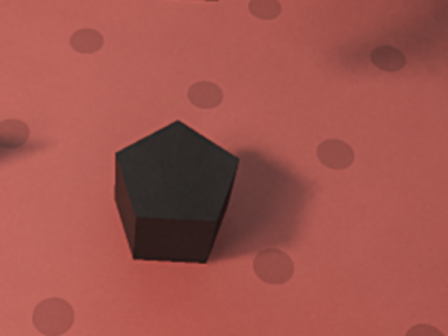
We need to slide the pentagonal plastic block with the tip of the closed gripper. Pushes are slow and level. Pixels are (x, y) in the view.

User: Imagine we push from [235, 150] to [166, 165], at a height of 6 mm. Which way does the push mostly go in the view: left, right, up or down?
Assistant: left

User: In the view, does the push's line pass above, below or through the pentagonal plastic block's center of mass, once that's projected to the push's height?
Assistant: Above it

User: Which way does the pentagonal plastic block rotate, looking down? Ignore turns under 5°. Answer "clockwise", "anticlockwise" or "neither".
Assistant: anticlockwise
